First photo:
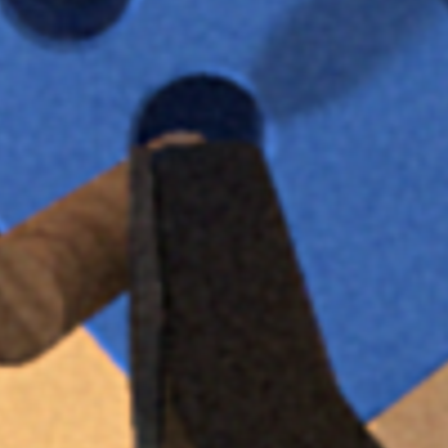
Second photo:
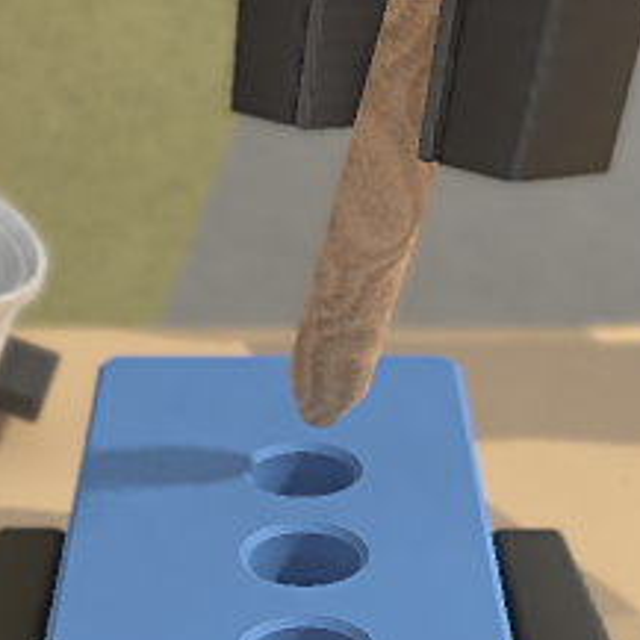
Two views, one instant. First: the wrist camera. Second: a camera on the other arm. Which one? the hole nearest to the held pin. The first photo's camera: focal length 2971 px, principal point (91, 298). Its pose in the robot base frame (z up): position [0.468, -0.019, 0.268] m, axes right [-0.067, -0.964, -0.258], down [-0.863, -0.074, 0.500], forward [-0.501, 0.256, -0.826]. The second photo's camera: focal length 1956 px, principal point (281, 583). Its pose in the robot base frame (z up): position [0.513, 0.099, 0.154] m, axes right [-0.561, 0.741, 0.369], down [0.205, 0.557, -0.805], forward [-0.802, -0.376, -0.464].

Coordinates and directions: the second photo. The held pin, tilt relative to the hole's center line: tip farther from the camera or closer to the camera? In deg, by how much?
Farther, 14 degrees

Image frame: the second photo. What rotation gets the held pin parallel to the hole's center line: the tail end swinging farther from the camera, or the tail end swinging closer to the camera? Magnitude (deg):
Farther, 14 degrees

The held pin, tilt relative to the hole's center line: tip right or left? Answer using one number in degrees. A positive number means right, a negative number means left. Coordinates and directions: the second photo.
-12

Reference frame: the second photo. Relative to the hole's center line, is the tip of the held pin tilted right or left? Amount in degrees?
Left, 12 degrees

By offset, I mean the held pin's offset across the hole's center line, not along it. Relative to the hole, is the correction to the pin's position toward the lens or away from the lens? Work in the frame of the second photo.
Toward the lens

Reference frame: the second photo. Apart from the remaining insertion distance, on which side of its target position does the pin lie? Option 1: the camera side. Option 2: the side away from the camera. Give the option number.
2
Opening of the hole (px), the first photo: (202, 138)
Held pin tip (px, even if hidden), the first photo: (200, 173)
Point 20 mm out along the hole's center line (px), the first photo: (218, 209)
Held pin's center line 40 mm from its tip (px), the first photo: (19, 296)
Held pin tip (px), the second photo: (316, 415)
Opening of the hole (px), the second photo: (302, 468)
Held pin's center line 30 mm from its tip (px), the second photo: (402, 126)
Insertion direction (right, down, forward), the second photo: [0.00, 0.86, 0.51]
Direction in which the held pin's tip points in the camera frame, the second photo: [-0.21, 0.69, 0.69]
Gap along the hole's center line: 4.9 mm
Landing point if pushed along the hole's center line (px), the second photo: (315, 464)
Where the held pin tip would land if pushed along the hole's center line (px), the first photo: (196, 156)

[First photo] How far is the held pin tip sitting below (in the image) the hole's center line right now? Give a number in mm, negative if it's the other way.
1.4

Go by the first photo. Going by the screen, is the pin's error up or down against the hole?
The error is down on the screen.
